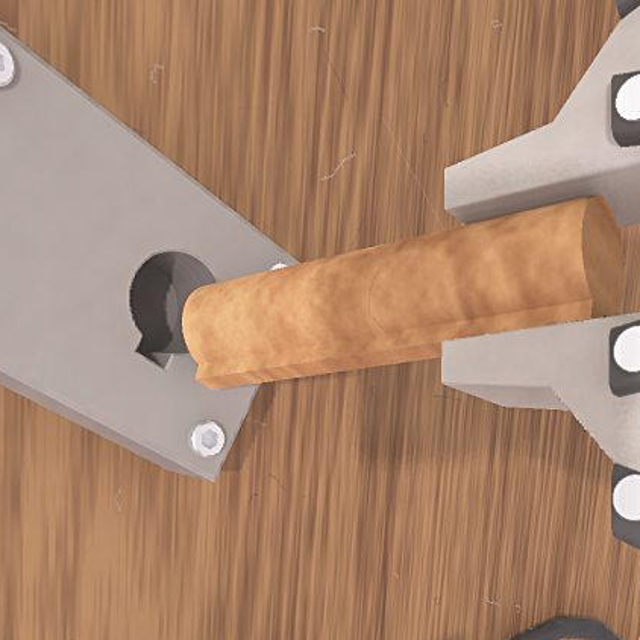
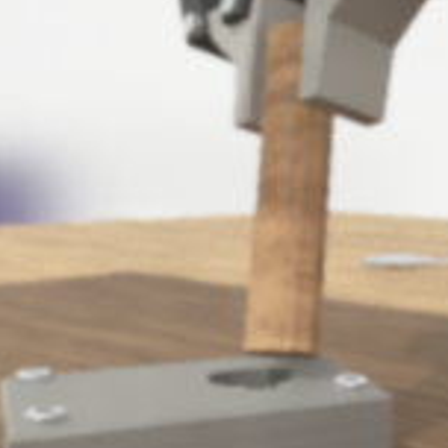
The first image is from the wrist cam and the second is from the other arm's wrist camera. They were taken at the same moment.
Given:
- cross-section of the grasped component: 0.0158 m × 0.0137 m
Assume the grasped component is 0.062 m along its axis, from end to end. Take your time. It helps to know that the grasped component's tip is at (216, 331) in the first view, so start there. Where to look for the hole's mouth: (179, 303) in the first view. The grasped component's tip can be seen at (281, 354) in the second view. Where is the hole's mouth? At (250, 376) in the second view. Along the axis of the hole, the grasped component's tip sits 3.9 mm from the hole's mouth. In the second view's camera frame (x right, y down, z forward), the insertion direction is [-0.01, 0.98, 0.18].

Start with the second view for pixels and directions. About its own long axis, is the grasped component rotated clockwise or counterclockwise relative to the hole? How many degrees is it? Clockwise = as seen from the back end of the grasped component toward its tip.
Counterclockwise, 4 degrees

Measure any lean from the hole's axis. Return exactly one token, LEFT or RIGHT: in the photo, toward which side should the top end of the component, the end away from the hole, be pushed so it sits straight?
LEFT

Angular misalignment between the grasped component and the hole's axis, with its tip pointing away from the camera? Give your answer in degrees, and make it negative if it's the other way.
-18

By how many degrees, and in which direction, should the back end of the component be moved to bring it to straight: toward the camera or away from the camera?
18°, toward the camera
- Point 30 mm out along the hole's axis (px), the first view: (286, 299)
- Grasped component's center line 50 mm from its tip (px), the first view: (507, 275)
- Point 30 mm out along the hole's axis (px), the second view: (245, 213)
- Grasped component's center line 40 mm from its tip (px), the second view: (296, 148)
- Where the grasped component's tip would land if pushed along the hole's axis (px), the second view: (281, 375)
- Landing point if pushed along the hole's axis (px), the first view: (203, 331)
